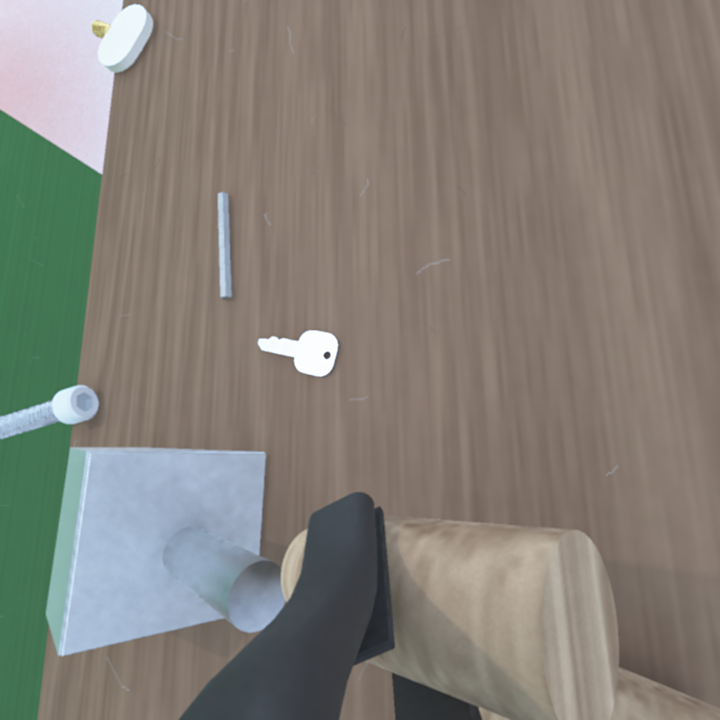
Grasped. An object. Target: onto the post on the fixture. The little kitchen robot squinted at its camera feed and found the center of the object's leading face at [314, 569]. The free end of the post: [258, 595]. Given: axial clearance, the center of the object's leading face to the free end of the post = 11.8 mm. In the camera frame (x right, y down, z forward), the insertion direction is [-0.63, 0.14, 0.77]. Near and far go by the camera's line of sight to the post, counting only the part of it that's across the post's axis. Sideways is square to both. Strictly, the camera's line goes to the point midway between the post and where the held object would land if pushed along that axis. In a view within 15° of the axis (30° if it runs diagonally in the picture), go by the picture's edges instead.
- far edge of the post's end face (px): [282, 607]
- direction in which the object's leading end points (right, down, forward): [-0.69, 0.20, 0.69]
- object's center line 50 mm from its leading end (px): [468, 604]
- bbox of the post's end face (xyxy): [227, 560, 287, 632]
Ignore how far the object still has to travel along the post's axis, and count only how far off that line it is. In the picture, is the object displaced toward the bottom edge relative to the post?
No
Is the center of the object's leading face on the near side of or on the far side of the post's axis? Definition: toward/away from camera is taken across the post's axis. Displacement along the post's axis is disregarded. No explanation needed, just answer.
far side
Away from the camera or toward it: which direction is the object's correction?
Toward the camera.
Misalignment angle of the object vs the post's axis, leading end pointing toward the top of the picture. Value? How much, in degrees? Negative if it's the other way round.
-6
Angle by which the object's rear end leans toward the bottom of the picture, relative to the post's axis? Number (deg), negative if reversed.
-6
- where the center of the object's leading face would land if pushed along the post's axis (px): [292, 560]
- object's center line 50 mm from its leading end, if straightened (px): [457, 631]
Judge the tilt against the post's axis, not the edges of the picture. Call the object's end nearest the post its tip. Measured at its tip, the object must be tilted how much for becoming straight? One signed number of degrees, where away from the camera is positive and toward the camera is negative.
+2°
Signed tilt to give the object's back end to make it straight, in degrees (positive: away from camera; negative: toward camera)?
-2°
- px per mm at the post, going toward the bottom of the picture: 4.1
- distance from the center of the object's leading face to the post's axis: 13 mm
